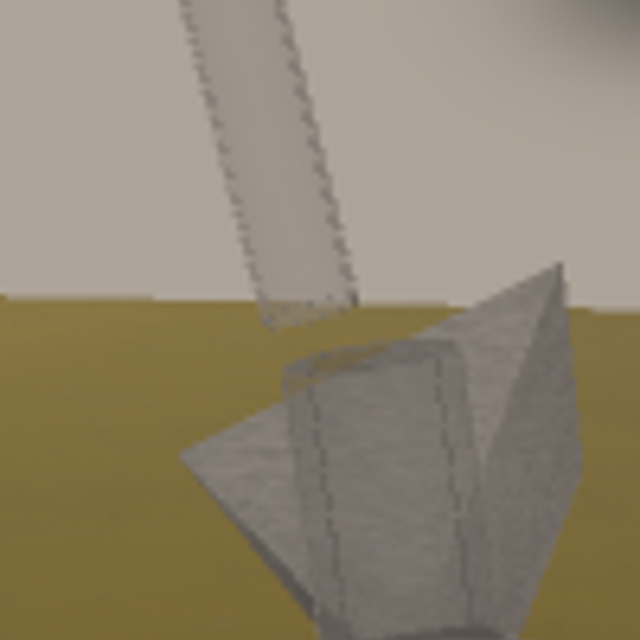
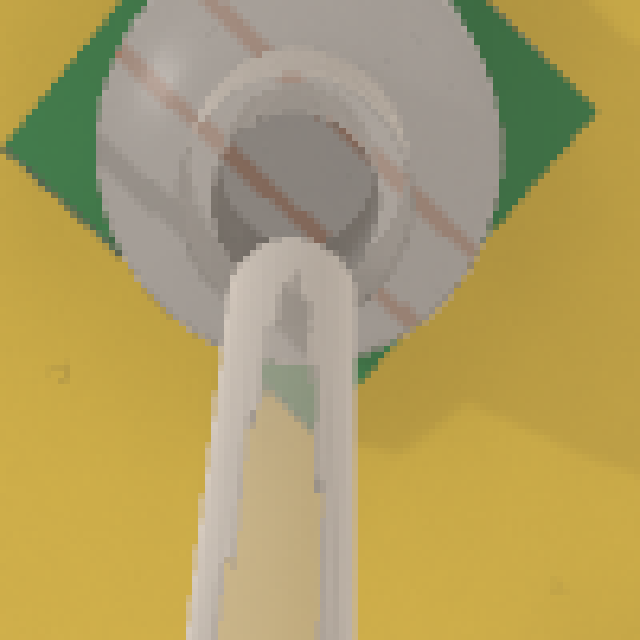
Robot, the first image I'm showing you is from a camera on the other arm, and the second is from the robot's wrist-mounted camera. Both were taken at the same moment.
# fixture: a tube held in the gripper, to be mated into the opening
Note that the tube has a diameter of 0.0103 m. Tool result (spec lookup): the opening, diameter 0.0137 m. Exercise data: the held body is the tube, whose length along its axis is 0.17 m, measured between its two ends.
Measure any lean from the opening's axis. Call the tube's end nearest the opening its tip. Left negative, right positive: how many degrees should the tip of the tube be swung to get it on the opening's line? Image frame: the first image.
-6°

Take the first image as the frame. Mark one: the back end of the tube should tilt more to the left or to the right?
right

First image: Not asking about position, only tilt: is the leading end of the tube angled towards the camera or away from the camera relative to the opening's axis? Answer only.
away

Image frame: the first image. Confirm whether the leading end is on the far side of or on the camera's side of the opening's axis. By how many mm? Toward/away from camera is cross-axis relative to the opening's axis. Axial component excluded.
camera's side, 4.5 mm
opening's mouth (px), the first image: (370, 356)
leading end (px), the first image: (311, 312)
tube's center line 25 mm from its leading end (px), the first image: (251, 77)
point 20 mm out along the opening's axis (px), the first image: (344, 169)
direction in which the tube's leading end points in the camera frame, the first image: [0.23, 0.96, 0.13]
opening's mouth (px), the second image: (295, 202)
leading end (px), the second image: (292, 303)
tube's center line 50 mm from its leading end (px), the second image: (279, 501)
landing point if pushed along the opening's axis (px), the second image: (292, 292)
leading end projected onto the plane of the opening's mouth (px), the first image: (319, 370)
